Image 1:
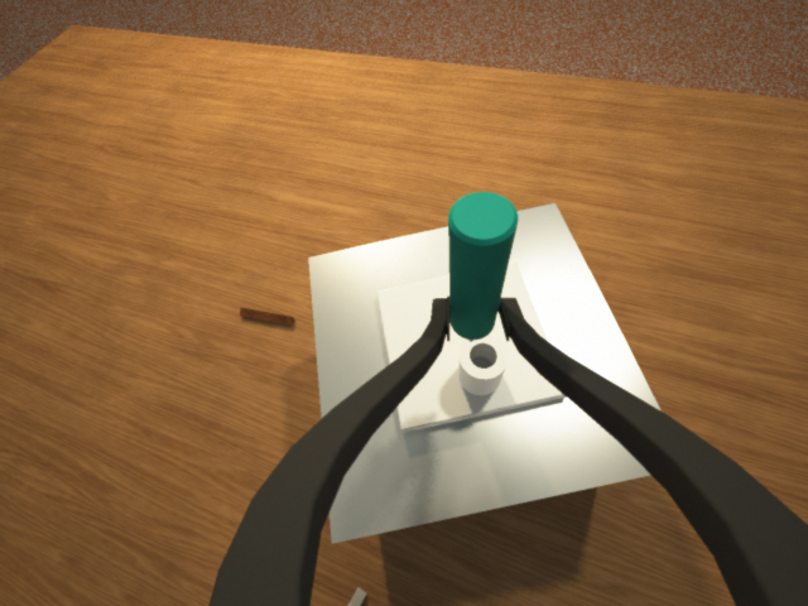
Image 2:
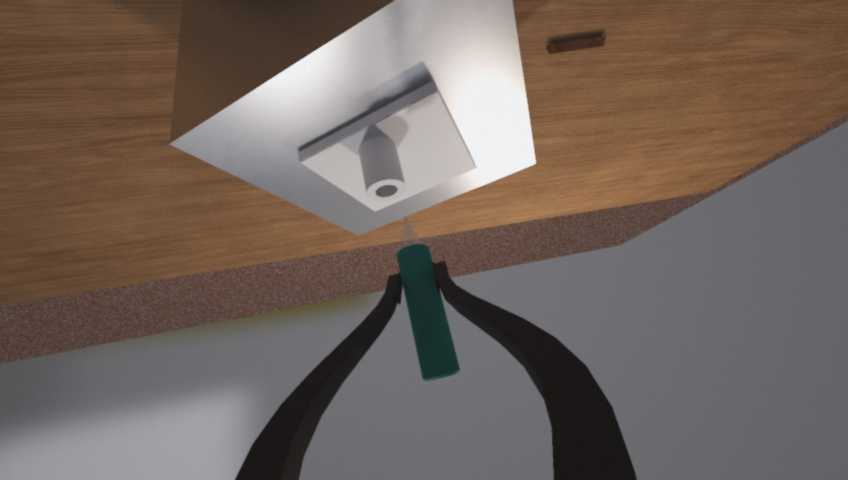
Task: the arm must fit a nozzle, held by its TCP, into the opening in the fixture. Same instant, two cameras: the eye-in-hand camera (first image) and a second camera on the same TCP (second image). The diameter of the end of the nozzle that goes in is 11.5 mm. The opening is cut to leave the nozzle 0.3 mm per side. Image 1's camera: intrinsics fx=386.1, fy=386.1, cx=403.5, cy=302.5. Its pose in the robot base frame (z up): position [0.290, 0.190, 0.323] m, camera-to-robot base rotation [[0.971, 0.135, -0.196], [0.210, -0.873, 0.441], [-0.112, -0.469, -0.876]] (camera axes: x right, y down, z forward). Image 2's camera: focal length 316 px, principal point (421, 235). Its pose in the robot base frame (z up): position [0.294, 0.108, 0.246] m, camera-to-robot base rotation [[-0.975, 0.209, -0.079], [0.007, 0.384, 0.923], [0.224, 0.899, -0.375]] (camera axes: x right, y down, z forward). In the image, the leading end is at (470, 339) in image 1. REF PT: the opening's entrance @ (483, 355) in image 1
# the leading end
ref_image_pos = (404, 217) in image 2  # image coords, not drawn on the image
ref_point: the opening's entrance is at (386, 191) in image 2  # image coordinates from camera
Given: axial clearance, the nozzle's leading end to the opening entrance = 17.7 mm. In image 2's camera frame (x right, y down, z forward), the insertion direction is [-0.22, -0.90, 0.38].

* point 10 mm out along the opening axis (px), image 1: (484, 347)
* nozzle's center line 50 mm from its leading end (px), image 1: (477, 273)
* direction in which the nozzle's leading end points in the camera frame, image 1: [0.11, 0.47, 0.88]
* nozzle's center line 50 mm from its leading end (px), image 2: (427, 316)
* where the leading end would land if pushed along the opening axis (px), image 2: (398, 188)
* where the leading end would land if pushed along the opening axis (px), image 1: (468, 354)
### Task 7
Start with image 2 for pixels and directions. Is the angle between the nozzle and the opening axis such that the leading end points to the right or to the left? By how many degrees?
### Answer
0°
